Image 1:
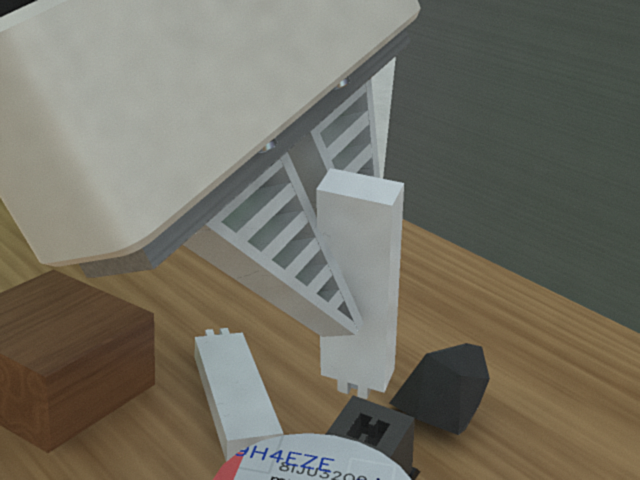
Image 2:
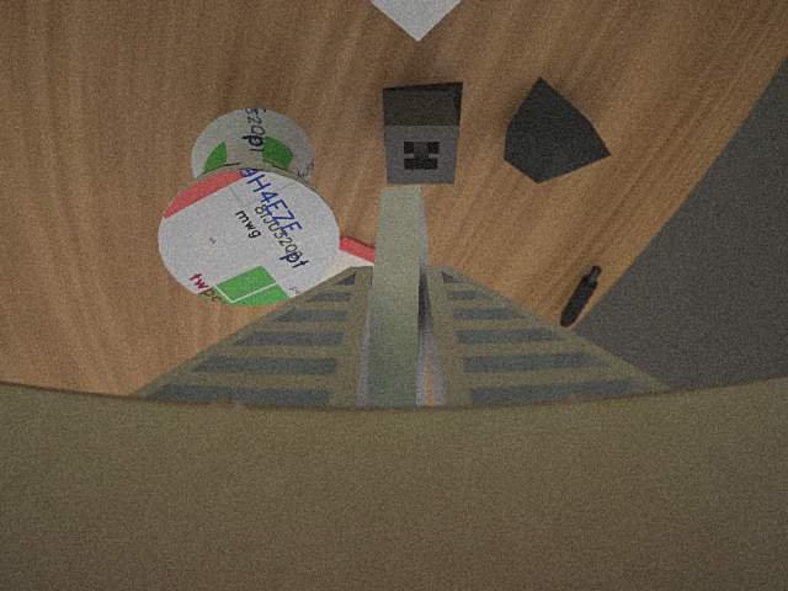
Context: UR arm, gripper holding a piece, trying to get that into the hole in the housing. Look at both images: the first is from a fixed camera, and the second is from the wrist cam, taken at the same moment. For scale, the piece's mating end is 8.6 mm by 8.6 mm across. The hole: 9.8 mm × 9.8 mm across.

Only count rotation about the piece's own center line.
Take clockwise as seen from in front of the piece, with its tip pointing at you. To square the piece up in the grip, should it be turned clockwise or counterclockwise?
counterclockwise

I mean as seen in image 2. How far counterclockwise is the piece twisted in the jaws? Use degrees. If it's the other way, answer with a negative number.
8

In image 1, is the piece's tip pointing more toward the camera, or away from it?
away
